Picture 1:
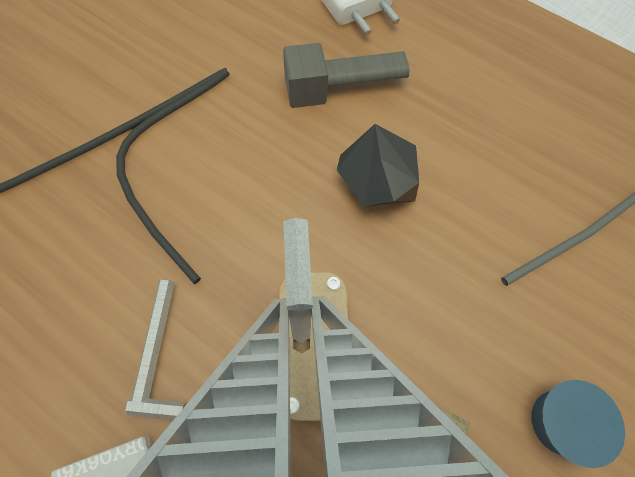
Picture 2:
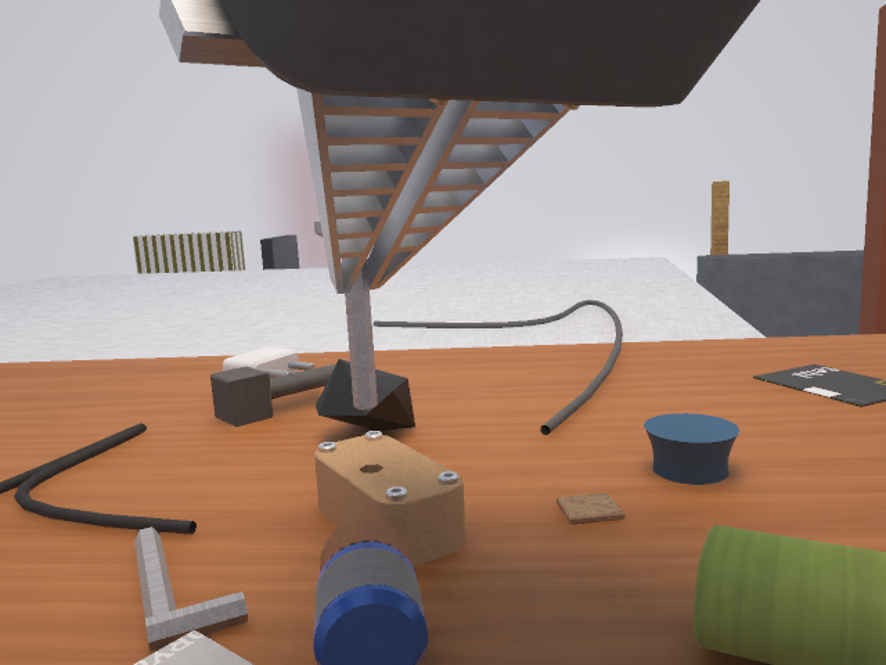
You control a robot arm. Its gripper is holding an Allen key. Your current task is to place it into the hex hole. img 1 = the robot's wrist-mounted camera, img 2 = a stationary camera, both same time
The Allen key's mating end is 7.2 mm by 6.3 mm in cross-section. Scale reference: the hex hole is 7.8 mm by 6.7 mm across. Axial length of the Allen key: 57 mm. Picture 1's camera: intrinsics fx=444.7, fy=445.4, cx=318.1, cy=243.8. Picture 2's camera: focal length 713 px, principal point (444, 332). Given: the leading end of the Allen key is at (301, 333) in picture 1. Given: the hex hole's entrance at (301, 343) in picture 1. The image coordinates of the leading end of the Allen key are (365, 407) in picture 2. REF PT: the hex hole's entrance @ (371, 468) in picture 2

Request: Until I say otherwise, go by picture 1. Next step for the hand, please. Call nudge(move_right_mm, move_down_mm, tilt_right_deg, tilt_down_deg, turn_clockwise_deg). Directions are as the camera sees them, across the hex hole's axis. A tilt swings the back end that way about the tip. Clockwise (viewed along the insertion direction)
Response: nudge(0.0, 0.6, 0, 0, 3)
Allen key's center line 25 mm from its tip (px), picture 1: (300, 318)
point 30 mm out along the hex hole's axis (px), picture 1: (300, 329)
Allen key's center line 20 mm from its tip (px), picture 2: (360, 341)
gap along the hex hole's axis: 19 mm
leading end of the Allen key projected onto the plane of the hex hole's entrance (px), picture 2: (370, 468)
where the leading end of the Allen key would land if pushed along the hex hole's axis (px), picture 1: (301, 342)
